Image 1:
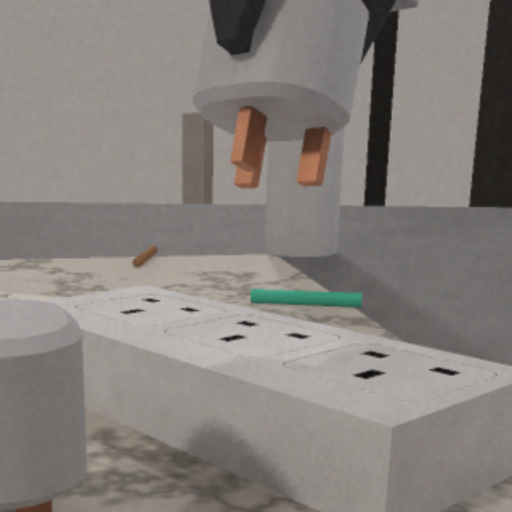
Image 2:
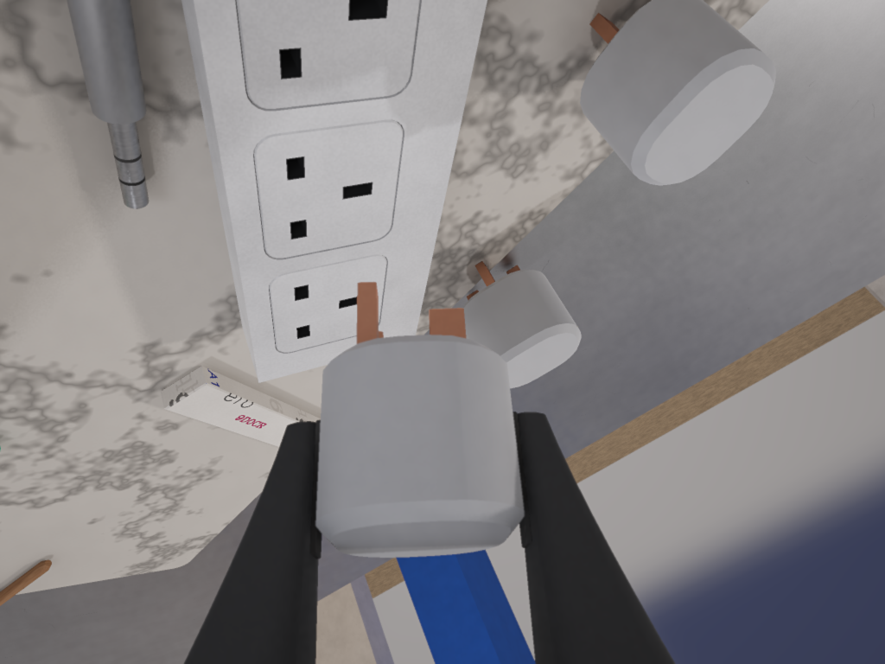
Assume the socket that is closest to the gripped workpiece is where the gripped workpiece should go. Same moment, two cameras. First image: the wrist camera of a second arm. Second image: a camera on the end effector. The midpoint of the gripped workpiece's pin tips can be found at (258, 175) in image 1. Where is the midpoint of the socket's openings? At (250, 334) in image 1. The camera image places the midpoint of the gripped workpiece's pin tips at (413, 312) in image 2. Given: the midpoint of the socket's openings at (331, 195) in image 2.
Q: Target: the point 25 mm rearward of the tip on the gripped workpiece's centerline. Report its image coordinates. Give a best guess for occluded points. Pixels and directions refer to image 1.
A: (273, 89)
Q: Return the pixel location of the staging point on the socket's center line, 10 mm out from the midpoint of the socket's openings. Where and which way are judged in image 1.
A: (251, 302)
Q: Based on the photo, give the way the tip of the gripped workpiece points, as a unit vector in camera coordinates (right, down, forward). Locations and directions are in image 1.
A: [-0.17, 0.98, 0.00]
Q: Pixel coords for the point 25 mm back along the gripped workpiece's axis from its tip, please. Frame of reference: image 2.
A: (417, 415)
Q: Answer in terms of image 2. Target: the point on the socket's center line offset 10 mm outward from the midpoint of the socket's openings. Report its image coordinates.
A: (342, 220)
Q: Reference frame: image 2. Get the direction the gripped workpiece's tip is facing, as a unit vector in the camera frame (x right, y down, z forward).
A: [-0.05, -0.88, 0.48]
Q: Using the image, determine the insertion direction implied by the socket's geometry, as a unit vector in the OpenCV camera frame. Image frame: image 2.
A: [-0.39, -0.78, 0.49]
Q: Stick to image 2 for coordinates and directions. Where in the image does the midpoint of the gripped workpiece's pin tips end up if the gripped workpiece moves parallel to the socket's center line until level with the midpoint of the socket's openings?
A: (347, 175)
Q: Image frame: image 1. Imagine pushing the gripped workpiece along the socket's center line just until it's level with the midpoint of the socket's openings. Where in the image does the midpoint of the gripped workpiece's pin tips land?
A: (254, 340)
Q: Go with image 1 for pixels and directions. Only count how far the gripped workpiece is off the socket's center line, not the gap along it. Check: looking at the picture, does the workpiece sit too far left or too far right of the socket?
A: Too far right
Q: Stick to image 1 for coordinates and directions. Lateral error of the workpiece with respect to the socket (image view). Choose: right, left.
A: Right
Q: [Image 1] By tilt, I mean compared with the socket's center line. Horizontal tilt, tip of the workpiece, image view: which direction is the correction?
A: Right
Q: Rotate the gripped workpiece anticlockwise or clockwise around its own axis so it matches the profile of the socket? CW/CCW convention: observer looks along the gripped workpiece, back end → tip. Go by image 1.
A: Clockwise
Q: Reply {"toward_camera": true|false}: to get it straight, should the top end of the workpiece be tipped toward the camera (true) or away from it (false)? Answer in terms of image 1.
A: {"toward_camera": true}
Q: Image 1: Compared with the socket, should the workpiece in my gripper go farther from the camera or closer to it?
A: It should go farther from the camera.
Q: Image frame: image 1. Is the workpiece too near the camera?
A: Yes
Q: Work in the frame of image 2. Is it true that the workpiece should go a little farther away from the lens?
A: Yes
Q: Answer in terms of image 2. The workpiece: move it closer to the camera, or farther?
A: Farther
